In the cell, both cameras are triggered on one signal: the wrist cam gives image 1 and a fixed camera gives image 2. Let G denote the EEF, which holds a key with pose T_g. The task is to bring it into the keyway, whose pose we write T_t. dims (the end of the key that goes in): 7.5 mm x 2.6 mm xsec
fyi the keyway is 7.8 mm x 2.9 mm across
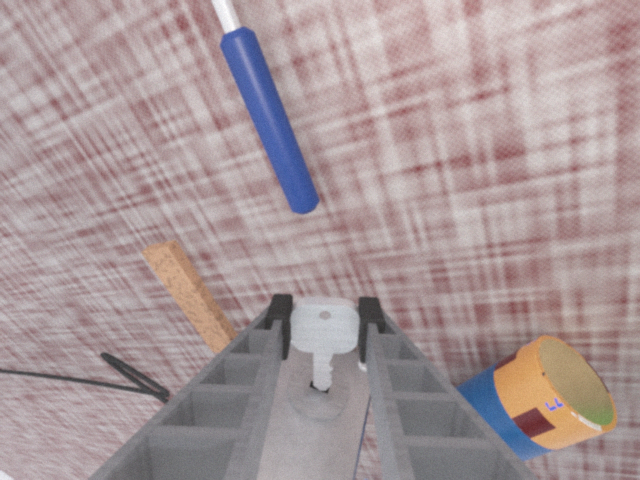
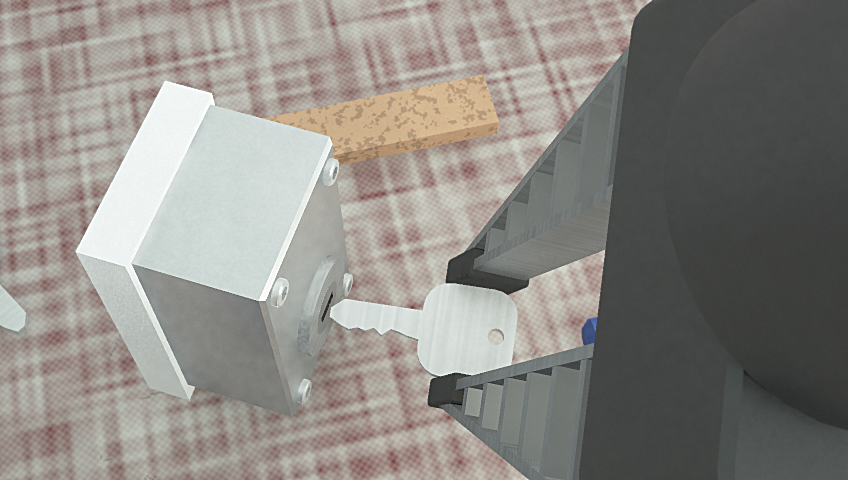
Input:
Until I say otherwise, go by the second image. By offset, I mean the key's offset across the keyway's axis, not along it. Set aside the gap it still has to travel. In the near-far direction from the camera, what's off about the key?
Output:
It's too near the camera.
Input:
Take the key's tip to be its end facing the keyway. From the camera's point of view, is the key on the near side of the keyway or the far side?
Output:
The near side.
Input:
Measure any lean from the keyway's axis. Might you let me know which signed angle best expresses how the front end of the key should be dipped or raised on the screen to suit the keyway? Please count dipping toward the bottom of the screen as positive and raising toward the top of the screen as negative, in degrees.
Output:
-7.6°
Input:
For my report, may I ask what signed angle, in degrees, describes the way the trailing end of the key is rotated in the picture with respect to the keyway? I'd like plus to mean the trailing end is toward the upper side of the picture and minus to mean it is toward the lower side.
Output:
+7.6°
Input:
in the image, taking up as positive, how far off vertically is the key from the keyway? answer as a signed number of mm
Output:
-1 mm
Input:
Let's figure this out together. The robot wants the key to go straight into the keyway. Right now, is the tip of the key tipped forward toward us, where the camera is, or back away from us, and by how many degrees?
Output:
Forward toward us, 6.9 degrees.
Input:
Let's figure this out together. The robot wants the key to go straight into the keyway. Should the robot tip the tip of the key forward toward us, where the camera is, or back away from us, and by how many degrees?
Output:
Back away from us, 6.9 degrees.
